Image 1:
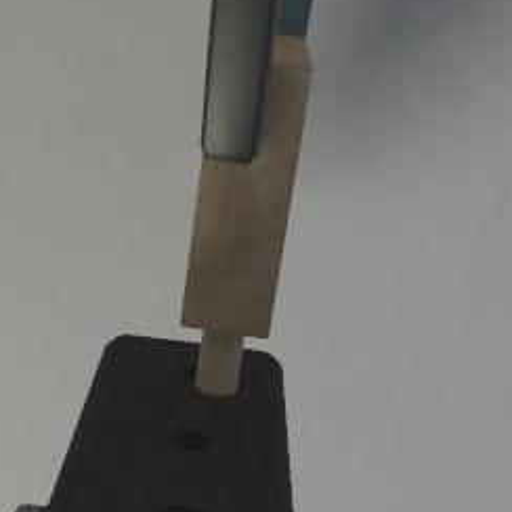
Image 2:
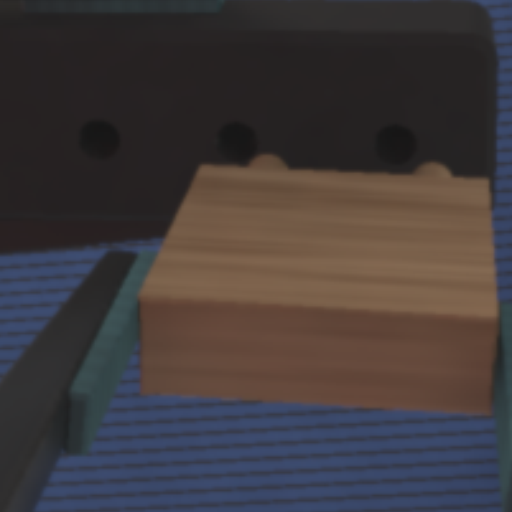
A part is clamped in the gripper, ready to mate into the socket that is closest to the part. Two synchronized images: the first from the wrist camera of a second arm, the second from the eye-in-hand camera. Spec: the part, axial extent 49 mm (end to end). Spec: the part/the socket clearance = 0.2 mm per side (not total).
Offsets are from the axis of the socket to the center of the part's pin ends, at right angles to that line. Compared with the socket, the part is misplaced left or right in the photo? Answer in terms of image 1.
Right
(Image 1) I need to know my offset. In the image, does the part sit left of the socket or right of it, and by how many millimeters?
Right of it, 2.6 mm
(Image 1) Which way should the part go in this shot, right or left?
It should go left.
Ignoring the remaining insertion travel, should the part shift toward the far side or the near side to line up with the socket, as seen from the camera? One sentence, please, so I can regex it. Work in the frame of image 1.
It should shift toward the near side.
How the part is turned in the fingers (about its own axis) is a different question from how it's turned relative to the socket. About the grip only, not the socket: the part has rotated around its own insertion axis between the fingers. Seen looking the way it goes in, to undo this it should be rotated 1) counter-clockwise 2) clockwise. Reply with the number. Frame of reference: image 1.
2
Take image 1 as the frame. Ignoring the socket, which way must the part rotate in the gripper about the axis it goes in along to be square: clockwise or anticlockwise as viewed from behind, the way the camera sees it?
clockwise
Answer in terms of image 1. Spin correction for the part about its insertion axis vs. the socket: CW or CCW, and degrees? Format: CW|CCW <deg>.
CCW 2
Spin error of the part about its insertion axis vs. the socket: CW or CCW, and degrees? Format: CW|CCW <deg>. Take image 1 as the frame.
CW 2
